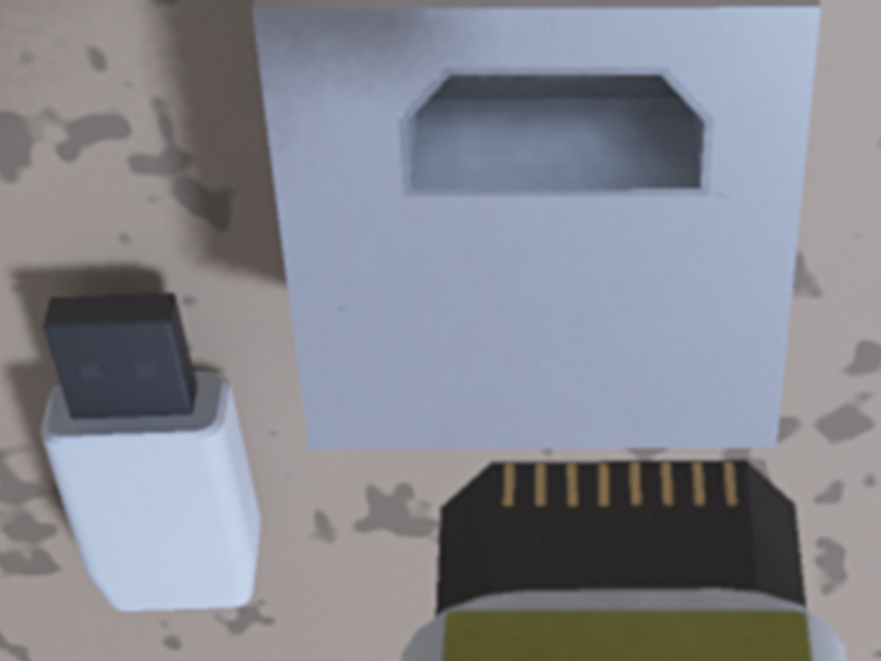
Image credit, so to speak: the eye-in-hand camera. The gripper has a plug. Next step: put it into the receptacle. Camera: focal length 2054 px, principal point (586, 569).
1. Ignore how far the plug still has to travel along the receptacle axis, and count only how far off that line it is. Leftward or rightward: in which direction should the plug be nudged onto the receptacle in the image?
Leftward
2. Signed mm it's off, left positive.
-3.8 mm
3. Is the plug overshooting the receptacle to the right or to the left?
right
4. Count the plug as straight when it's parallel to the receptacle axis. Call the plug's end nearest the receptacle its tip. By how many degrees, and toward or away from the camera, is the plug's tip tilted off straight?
2 degrees, toward the camera.
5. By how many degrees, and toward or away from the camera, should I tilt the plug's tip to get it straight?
2 degrees, away from the camera.
